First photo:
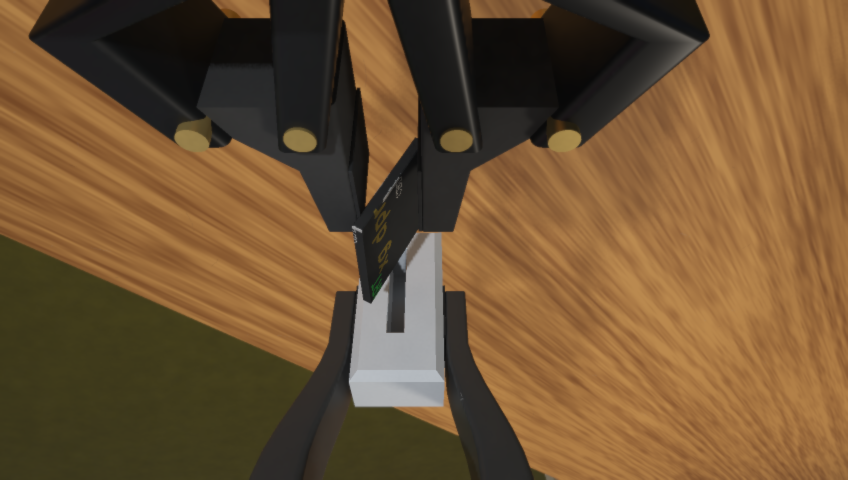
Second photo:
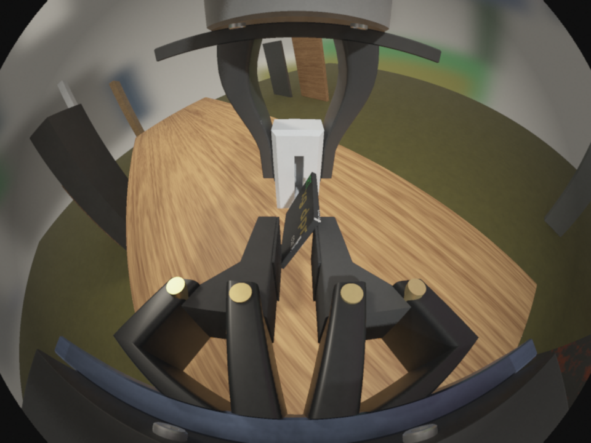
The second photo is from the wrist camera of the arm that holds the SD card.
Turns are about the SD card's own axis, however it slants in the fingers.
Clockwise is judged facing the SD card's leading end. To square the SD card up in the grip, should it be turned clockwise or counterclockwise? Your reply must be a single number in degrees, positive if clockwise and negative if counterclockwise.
27
